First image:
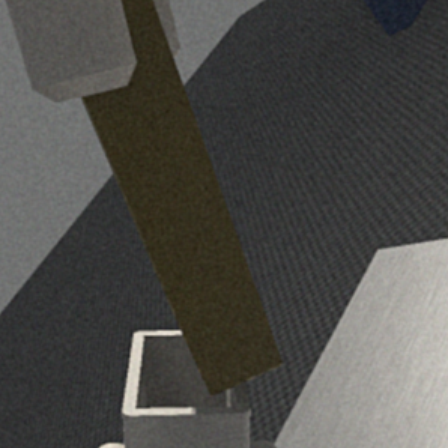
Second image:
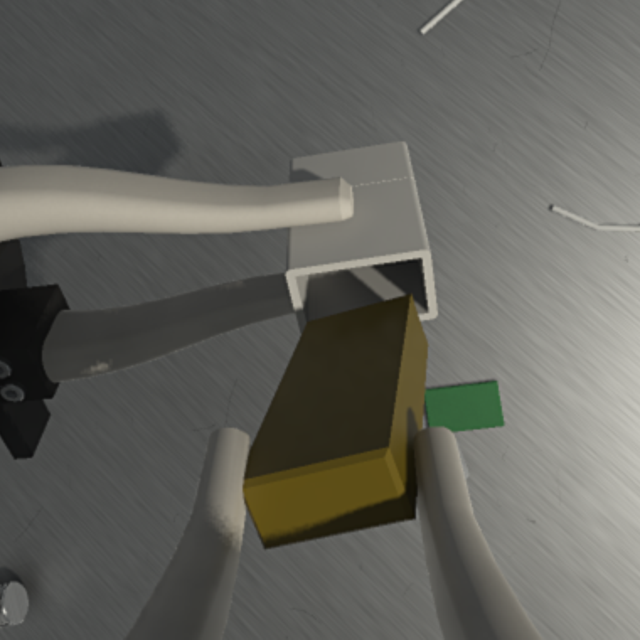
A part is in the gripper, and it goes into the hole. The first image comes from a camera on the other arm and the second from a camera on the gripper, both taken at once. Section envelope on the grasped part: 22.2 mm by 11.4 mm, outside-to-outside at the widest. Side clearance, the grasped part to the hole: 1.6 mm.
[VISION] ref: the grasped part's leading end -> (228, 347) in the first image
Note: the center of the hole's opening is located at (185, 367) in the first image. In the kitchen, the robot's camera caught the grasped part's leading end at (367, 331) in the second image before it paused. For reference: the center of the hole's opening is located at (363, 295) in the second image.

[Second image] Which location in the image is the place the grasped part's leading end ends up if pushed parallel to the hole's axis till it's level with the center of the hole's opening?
(366, 320)

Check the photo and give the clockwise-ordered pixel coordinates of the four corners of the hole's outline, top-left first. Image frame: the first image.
(143, 335), (225, 333), (237, 406), (135, 408)

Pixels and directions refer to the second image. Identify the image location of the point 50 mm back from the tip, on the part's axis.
(331, 474)

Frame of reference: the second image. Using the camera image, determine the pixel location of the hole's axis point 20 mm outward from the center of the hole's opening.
(370, 365)

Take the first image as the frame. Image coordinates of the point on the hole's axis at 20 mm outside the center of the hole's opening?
(183, 247)

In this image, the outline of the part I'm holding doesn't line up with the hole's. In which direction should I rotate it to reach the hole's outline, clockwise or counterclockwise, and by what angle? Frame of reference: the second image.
Clockwise, 11°.

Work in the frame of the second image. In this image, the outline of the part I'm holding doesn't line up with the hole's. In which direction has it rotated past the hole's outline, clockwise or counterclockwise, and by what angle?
Counterclockwise, 11°.

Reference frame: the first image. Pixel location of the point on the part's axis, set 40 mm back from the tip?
(133, 109)

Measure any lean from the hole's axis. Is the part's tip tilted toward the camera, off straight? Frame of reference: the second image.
No.

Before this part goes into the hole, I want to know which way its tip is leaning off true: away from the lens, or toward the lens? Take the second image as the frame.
Away from the lens

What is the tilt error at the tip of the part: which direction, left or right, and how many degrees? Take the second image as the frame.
Right, 8°

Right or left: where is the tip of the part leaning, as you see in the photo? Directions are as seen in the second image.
right

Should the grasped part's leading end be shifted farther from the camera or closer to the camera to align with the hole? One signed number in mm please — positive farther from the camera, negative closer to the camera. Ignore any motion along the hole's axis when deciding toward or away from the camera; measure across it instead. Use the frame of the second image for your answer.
-7

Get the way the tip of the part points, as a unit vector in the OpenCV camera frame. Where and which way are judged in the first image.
[0.34, 0.84, 0.42]

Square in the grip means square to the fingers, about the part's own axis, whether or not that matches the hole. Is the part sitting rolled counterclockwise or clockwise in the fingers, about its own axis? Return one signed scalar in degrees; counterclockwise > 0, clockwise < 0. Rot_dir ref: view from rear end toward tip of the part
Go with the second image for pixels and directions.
19

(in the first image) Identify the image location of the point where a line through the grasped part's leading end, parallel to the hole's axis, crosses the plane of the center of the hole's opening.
(228, 367)

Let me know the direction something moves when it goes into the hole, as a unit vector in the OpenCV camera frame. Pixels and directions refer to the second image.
[-0.03, -0.57, 0.82]

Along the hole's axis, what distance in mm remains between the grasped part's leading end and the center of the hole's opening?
3 mm

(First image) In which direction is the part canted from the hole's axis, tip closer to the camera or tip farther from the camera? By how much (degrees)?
Farther, 8°

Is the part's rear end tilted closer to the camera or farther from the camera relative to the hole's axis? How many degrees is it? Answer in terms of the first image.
Closer, 8°

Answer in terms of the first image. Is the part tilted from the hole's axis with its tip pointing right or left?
Right

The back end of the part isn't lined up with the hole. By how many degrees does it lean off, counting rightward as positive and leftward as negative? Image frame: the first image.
-19°
